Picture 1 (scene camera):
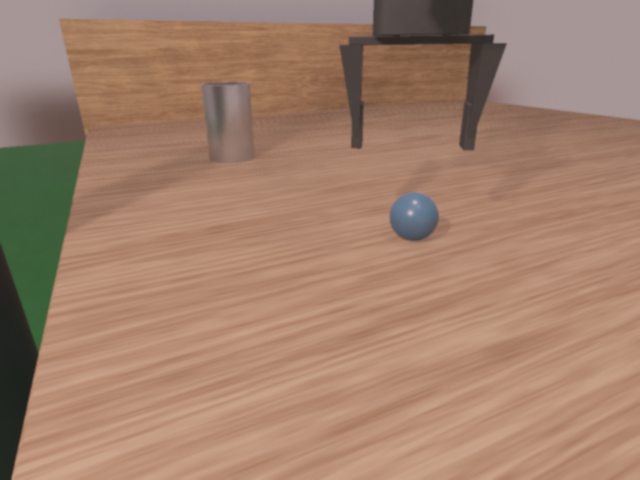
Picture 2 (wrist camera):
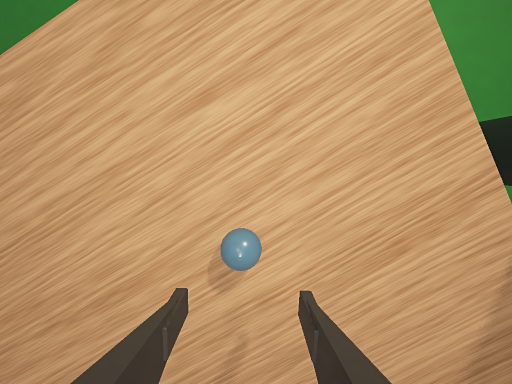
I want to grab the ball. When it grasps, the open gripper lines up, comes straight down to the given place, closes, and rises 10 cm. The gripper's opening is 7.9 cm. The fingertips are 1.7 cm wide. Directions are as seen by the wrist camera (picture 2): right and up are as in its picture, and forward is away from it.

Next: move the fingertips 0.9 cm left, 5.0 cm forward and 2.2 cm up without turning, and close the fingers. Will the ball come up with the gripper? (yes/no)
yes

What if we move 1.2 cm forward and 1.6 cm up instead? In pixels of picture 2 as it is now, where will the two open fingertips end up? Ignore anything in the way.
(193, 271) and (295, 273)

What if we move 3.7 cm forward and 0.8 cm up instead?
(202, 269) and (289, 271)
